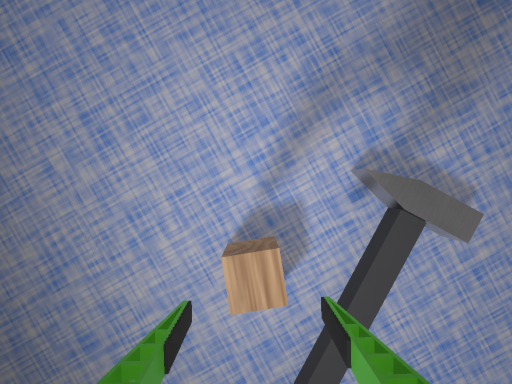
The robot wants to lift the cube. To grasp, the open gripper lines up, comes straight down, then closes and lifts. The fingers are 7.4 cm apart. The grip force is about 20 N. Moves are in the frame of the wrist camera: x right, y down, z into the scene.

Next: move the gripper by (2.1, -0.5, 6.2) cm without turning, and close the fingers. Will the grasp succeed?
No.
